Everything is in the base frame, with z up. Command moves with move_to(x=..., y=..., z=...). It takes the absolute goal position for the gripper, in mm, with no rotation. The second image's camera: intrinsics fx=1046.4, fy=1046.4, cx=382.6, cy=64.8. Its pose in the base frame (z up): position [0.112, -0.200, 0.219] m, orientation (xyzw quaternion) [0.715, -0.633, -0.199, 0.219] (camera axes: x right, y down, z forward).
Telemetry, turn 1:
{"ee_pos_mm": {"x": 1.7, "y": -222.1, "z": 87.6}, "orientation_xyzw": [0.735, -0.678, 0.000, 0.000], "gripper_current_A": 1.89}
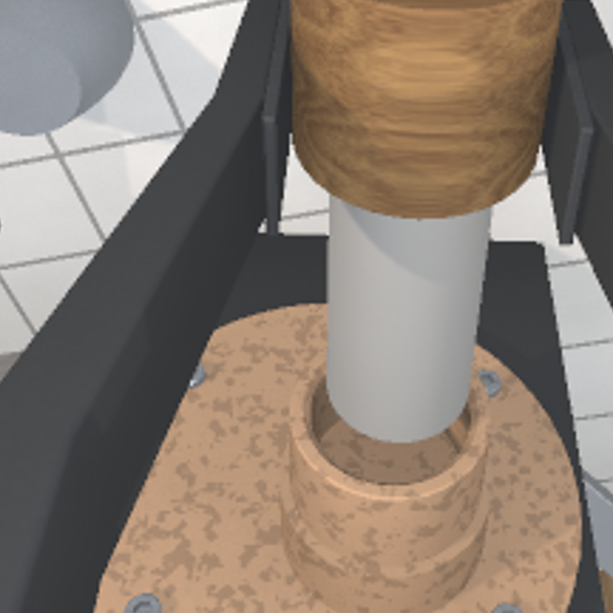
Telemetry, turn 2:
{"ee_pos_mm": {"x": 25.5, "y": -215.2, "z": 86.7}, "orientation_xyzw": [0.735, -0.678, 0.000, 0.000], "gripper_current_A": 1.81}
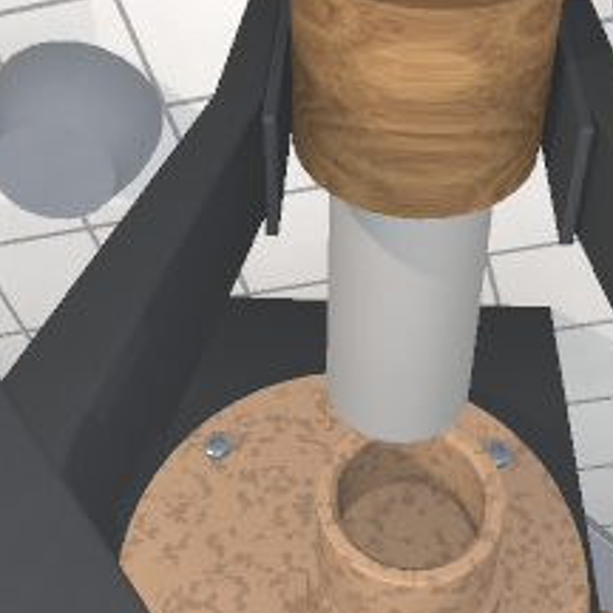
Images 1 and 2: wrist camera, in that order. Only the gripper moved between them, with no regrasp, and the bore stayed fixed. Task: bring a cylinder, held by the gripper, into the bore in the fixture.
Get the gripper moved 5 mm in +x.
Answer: move_to(x=30.5, y=-215.2, z=86.7)
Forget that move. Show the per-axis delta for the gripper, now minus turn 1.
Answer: {"x": 23.8, "y": 6.9, "z": -0.9}
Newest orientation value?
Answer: [0.735, -0.678, 0.000, 0.000]
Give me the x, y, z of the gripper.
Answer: {"x": 25.5, "y": -215.2, "z": 86.7}
